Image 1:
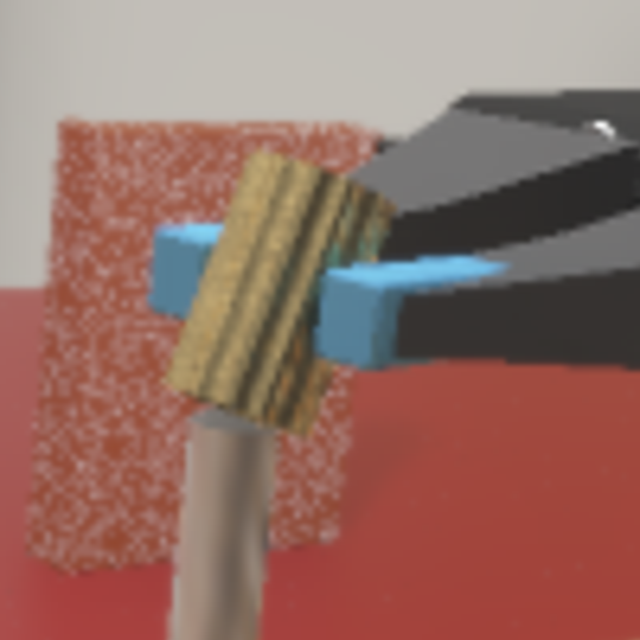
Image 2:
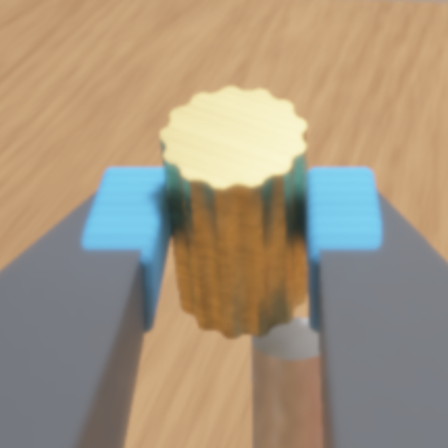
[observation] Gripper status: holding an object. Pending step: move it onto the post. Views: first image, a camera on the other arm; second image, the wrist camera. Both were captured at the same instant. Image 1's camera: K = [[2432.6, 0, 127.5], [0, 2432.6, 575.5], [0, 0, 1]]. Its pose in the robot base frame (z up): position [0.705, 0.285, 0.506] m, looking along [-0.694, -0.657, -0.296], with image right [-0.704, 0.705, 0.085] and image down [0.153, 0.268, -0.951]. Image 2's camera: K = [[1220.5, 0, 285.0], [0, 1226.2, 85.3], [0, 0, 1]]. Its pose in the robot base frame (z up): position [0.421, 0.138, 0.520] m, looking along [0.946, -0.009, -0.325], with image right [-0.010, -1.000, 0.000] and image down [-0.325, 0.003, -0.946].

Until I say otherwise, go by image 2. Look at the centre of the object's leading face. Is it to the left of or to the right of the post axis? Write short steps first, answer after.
Lower end at (242, 286), post at (292, 337)
Gap along the axis ≈ 2.8 mm
Pushed straight on, it lands at (243, 309)
Its miss has a component of 49.0 px to the left
Scale that way ≈ 9.24 px/mm
Offset = 49.0 / 9.24 = 5.3 mm
So: left
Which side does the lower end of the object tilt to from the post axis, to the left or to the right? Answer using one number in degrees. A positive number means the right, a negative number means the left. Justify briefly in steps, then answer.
Lower end at (242, 286)
20 mm back along its center line: (234, 154)
If it were straight, that would be at (240, 114)
The difference has a component of 4.6 px to the left
At about 9.83 px/mm, that's 4.6 / 9.83 = 0.5 mm
Its tail end leans asin(0.5 / 20) = 1° that way, so its lower end points to the right
So: 1
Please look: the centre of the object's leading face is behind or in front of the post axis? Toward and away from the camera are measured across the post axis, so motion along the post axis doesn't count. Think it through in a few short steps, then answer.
Image 2: lower end at (242, 286), post at (292, 337)
Image 1: lower end at (236, 412), post at (235, 421)
Let g be the gap along the axis, d the offset away from image 2's camera, and s the offset to the right in image 2
s ≈ -5.3 mm
In image 2 it looks 5.5 mm out along the axis: 0.86 g + 0.51 d + 0.01 s = 5.5
In image 1 it looks 0.9 mm out along the axis: 0.97 g - 0.17 d + 0.15 s = 0.9
Solving: g = 2.8 mm, d = 6.1 mm
So: behind
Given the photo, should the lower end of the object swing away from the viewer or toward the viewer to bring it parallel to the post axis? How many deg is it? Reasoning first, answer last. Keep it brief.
If it were straight, the object would be seen about 62° from end-on
It's seen about 40° from end-on
Its tail end leans 62 - 40 = 22° toward the viewer, so its lower end points away from the viewer
So: toward, 22°
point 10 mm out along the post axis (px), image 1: (245, 318)
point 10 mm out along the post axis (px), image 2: (292, 252)
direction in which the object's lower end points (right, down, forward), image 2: [0.02, 0.76, 0.65]
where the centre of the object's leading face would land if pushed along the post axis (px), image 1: (232, 441)
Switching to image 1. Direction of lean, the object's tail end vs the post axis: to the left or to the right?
right
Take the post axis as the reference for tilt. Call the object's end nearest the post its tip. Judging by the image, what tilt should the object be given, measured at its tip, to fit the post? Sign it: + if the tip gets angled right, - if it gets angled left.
15°
